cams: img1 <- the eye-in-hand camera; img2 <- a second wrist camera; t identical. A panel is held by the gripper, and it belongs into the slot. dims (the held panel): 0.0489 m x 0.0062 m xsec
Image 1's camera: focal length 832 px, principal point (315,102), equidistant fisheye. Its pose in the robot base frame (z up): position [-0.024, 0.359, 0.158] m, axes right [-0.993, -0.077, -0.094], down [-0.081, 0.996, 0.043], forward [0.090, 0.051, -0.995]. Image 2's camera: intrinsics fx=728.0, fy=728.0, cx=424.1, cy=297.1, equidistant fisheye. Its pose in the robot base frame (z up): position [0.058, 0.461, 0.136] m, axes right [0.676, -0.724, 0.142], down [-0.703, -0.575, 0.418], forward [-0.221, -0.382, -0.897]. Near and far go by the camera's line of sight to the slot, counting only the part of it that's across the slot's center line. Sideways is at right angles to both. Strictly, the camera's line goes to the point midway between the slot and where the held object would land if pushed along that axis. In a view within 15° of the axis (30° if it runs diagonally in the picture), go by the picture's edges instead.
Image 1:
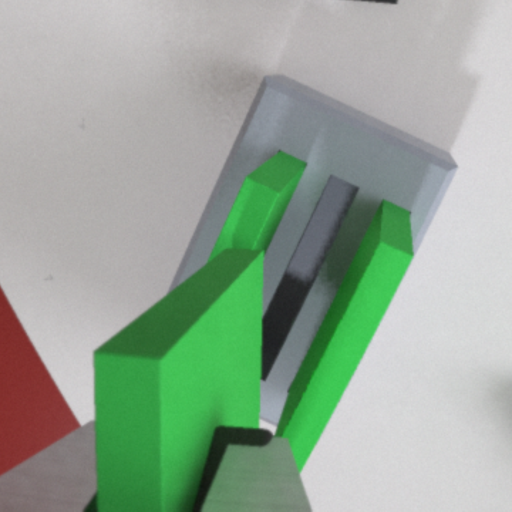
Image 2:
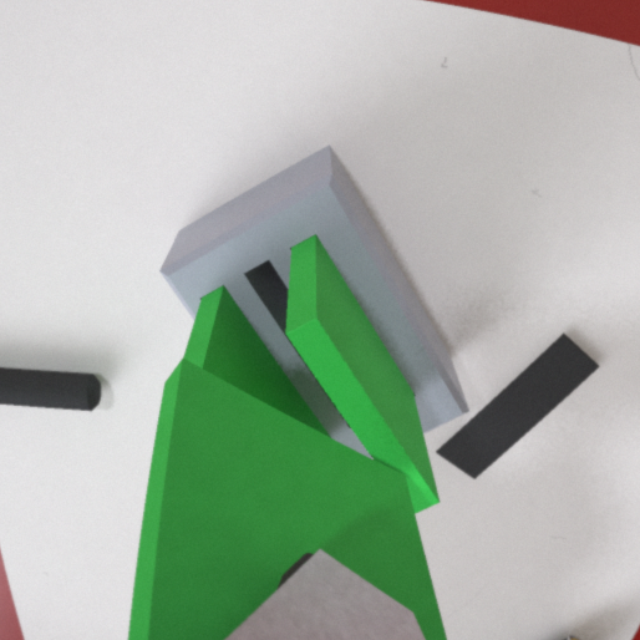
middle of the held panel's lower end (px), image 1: (242,390)
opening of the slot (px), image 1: (297,281)
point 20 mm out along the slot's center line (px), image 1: (285,307)
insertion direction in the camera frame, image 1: [0.09, -0.04, 0.99]
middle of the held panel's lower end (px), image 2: (291,432)
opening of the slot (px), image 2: (311,349)
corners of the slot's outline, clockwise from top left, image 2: (243,273), (269,259), (373,417), (349,428)
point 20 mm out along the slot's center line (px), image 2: (311,394)
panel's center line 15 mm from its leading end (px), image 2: (295,490)
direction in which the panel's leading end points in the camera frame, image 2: [-0.19, -0.48, 0.86]
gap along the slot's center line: 45.1 mm
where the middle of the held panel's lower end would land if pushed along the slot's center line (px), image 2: (294,321)
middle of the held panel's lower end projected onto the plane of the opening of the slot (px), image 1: (278,313)
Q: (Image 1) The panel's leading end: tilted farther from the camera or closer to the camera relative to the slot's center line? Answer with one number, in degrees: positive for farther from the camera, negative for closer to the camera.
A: 5
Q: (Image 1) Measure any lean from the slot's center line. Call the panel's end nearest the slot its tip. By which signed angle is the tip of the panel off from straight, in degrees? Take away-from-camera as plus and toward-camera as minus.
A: +5°
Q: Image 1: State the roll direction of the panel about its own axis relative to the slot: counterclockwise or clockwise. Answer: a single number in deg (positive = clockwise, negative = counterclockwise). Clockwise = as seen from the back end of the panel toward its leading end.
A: -23
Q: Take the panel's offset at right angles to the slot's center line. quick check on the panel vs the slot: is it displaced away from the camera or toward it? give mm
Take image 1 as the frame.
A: away from the camera, 8.5 mm
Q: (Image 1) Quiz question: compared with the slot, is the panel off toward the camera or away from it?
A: Away from it
